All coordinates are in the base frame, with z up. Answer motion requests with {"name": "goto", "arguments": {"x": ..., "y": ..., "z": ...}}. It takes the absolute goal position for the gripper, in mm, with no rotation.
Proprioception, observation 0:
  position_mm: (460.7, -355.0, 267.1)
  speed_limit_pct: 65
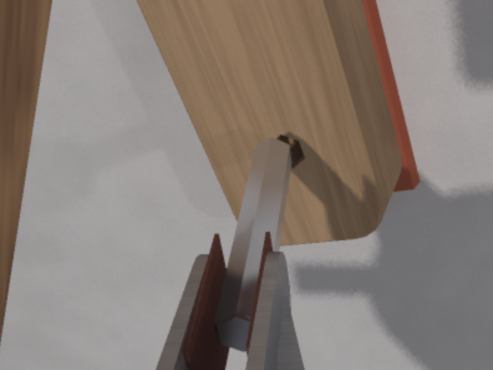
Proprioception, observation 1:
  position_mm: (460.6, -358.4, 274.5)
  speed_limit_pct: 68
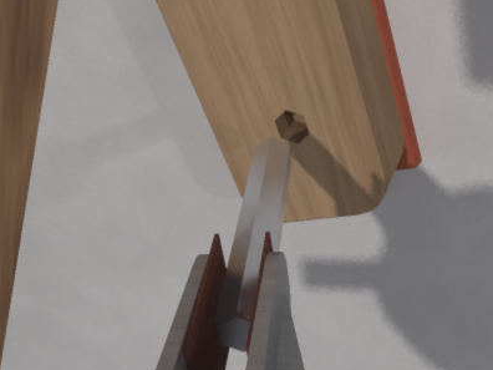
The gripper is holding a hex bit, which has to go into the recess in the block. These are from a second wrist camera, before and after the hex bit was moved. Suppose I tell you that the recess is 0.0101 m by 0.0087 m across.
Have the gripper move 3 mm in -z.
{"name": "goto", "arguments": {"x": 460.6, "y": -358.4, "z": 271.5}}
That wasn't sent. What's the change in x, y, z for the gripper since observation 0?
(-0.1, -3.4, 7.4)
